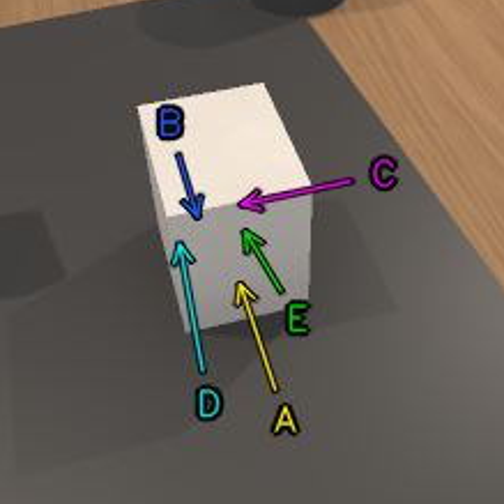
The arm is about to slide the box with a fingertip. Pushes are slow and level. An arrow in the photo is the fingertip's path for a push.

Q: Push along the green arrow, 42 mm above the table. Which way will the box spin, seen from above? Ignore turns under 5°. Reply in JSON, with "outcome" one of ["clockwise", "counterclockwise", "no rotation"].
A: {"outcome": "no rotation"}
